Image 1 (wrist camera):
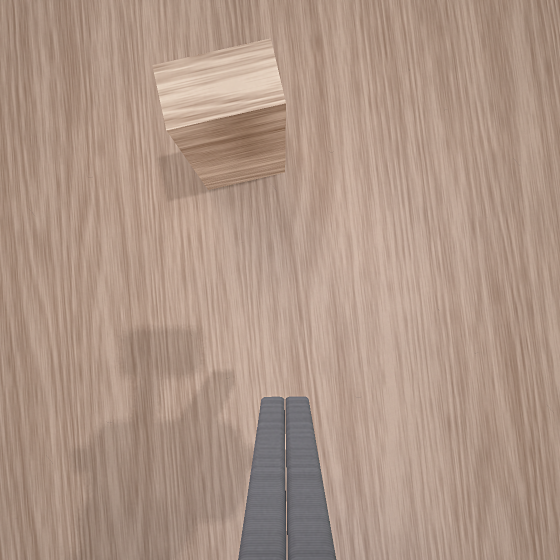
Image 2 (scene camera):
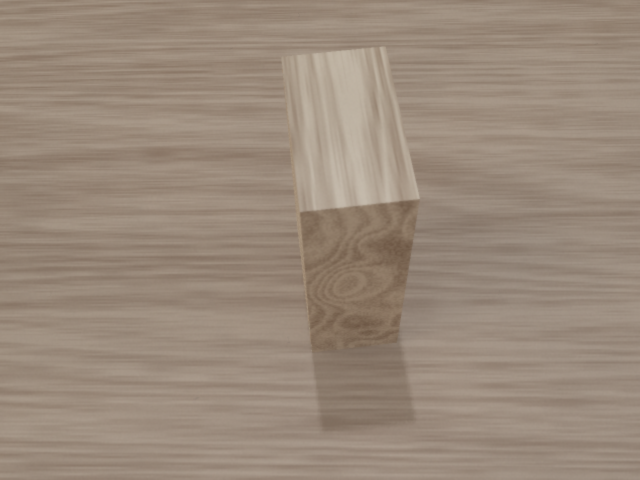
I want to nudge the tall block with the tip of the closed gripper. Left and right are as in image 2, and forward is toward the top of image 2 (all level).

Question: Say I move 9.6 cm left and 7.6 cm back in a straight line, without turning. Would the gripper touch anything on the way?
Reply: No
